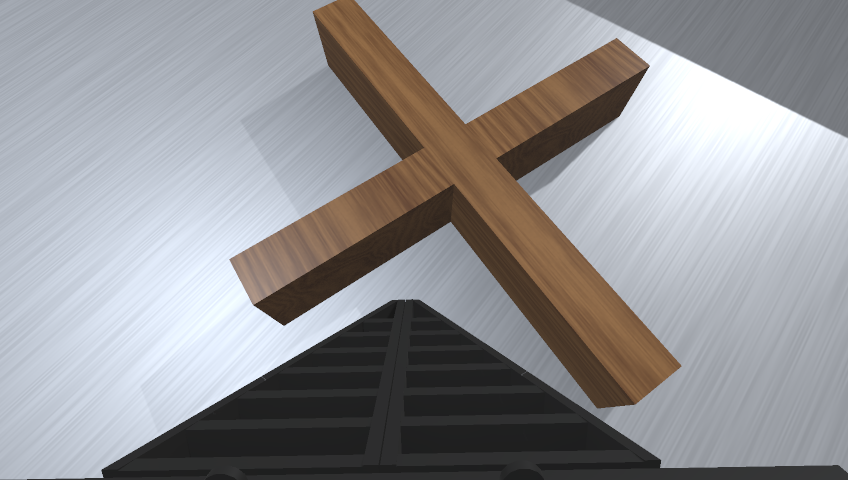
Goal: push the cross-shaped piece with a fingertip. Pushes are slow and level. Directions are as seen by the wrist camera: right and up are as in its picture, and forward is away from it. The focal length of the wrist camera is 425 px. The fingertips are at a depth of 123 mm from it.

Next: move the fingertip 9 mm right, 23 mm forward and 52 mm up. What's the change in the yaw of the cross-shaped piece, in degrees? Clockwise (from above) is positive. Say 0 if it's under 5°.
14

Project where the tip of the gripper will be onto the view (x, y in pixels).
[434, 149]

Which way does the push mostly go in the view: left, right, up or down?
up

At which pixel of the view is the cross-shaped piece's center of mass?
[457, 175]

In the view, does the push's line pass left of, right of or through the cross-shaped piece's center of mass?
Left of it

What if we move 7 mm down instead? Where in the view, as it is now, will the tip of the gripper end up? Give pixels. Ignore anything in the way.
[406, 338]

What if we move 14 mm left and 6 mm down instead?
[357, 333]

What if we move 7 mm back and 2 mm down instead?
[404, 324]

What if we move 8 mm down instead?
[406, 339]
